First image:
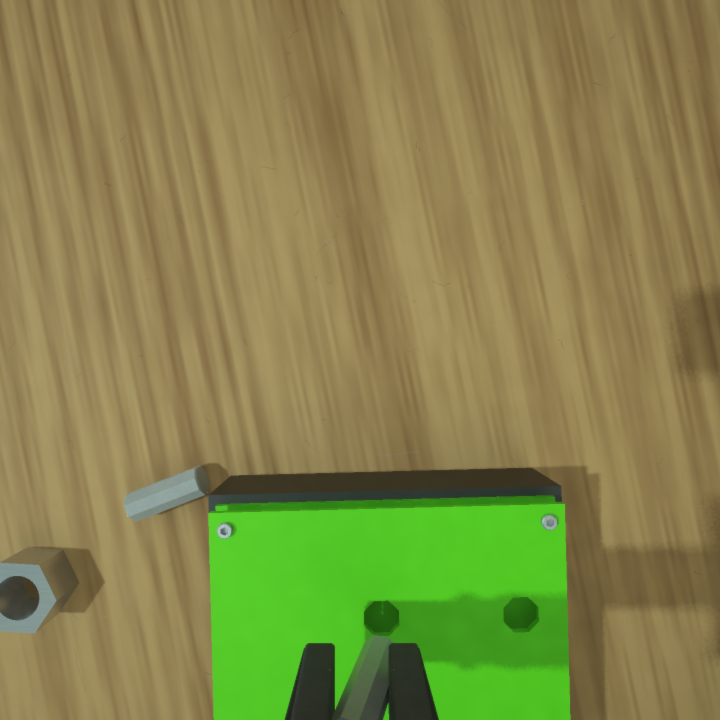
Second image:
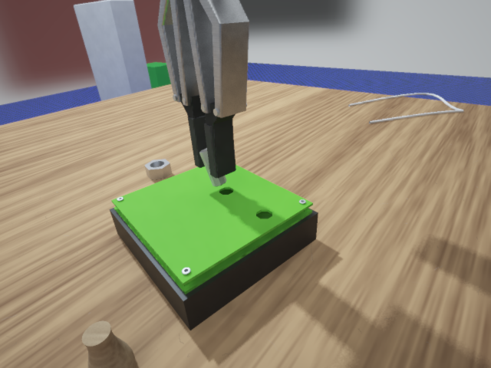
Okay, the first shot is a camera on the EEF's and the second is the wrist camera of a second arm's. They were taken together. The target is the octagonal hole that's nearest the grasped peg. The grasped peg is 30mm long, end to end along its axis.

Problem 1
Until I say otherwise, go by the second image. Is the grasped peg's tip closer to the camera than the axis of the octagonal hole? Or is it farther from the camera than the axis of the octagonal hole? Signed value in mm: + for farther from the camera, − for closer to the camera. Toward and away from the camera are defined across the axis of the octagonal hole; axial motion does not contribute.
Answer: -2.6
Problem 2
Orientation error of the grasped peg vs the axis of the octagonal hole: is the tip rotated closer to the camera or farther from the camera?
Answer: closer
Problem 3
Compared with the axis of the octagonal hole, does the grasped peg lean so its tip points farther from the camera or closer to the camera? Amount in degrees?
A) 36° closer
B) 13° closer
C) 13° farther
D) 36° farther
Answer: B
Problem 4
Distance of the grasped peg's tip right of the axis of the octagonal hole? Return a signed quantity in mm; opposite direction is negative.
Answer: -4.4
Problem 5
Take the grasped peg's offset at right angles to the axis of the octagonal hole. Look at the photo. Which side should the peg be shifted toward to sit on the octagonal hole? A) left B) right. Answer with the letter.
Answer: B
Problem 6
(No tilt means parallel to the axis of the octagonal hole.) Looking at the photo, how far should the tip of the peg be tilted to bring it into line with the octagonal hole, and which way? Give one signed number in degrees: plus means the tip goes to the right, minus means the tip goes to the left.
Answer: -15°
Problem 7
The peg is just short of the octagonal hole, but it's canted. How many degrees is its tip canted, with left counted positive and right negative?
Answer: -15°
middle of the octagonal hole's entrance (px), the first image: (381, 618)
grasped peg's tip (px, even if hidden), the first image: (382, 652)
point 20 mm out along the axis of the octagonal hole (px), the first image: (384, 660)
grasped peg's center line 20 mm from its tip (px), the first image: (361, 707)
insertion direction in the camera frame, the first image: [0.00, 0.00, 1.00]
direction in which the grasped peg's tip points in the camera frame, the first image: [0.31, -0.10, 0.94]
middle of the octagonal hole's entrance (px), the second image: (226, 190)
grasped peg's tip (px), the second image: (220, 183)
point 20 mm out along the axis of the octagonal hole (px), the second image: (224, 169)
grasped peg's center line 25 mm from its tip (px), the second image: (208, 154)
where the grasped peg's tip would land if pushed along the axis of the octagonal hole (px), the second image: (221, 193)
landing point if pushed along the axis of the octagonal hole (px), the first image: (381, 634)
